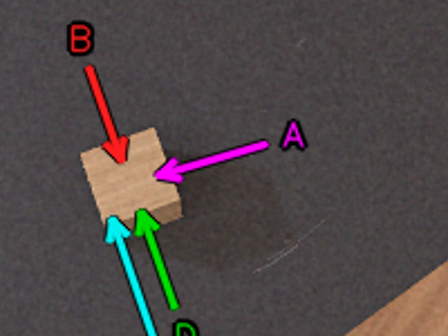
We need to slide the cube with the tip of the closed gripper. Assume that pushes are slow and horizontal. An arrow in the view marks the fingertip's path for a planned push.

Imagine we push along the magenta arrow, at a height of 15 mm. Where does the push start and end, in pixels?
From (265, 144) to (159, 175)

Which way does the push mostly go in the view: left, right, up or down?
left

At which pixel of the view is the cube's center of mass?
(131, 185)

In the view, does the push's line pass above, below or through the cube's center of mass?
Through it

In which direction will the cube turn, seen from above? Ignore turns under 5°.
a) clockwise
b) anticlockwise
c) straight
c
